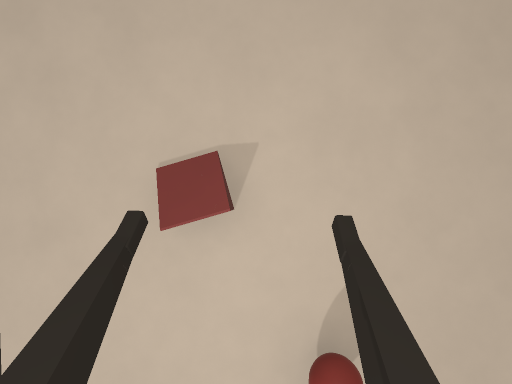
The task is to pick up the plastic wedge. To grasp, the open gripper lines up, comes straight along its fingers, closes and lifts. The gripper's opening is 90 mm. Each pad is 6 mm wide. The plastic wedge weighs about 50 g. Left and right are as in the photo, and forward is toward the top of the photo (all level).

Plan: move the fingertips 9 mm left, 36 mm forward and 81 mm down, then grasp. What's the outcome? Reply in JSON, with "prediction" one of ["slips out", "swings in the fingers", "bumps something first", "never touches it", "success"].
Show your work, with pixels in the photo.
Open fingertips: (181, 164) and (292, 166)
Their height above the table: 29 mm
Way in: clear.
Between the pads: nothing. They close 13 mm to the side of it.
Answer: {"prediction": "never touches it"}
